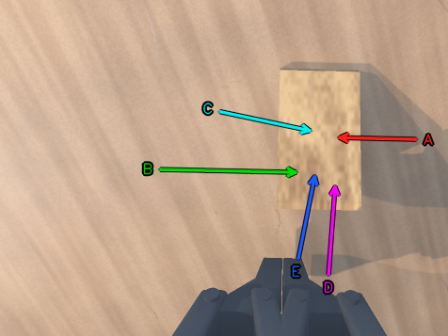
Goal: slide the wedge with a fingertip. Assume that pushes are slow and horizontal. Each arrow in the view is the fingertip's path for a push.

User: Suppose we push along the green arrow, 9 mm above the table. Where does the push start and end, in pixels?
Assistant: From (160, 169) to (295, 172)

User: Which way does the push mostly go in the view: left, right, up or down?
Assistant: right

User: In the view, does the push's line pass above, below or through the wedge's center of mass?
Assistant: Below it

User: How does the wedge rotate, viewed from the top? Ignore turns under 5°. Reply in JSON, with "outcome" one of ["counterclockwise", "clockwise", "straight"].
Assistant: {"outcome": "counterclockwise"}
